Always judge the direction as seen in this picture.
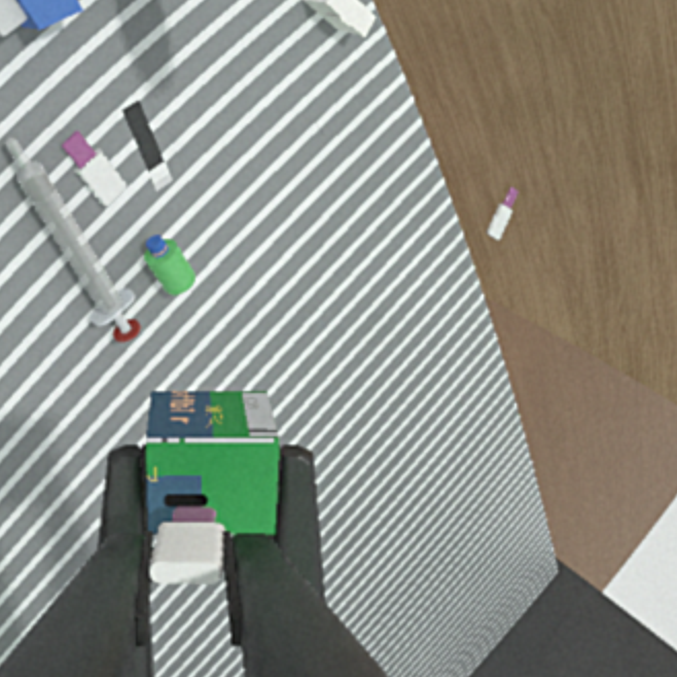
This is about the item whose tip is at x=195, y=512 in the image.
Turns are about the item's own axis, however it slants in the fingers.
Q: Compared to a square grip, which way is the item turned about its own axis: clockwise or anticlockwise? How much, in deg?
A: 0 degrees
